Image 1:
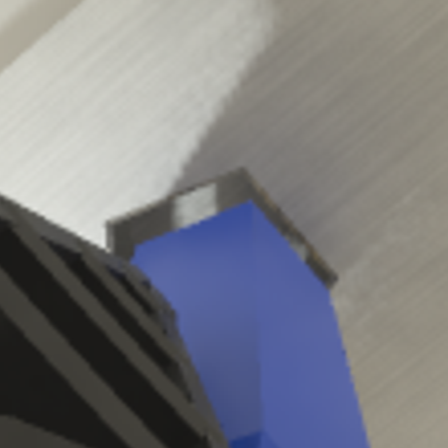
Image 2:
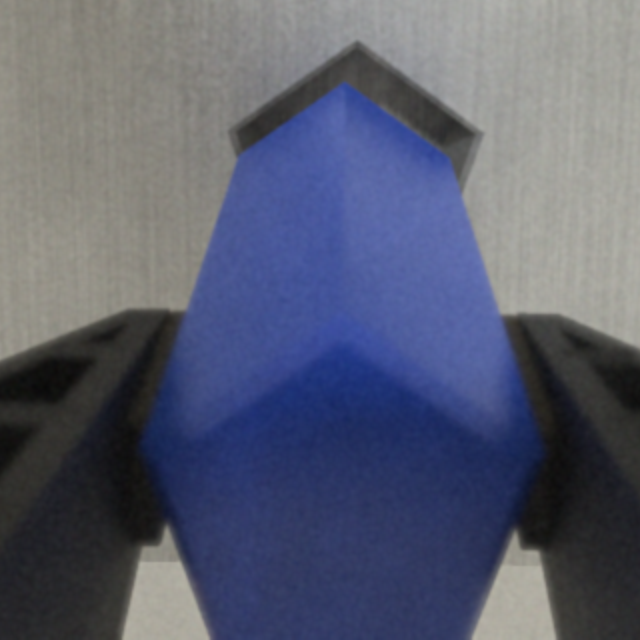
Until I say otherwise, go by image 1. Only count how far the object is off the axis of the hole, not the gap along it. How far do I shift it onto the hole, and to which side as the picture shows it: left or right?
2 mm to the left
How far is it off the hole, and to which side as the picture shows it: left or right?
2 mm to the right
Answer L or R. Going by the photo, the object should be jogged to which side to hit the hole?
L
